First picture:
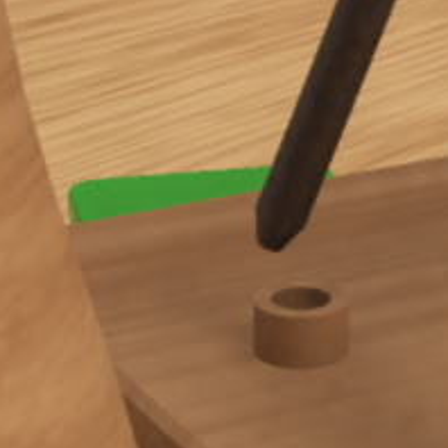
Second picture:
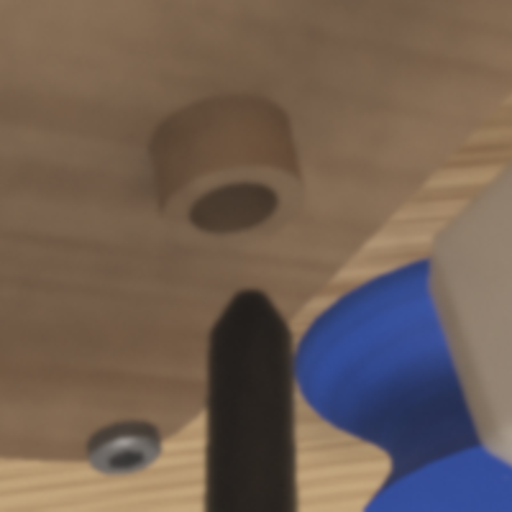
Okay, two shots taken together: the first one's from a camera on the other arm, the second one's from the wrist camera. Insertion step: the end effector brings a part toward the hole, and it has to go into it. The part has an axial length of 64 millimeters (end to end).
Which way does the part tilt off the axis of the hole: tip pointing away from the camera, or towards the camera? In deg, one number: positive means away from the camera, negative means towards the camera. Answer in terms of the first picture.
1.0
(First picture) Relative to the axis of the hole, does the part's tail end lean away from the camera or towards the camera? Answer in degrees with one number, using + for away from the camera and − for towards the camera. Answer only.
-1.0
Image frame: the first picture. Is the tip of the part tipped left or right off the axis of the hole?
Left
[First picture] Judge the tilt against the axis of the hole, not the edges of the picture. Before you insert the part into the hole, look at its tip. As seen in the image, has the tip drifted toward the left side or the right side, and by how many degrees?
The left side, 20.7 degrees
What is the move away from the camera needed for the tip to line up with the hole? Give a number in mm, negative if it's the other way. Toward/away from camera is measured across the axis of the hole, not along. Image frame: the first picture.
-1.7
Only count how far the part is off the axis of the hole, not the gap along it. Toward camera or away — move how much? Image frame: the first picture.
1.7 mm toward the camera.
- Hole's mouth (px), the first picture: (301, 298)
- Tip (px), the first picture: (268, 245)
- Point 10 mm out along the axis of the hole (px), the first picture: (301, 200)
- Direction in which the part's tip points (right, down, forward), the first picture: [-0.36, 0.89, 0.28]
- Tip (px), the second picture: (250, 304)
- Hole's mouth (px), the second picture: (233, 208)
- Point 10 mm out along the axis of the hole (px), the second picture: (263, 353)
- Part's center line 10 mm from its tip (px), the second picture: (250, 427)
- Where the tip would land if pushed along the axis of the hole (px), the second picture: (237, 237)
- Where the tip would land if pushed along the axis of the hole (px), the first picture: (269, 291)
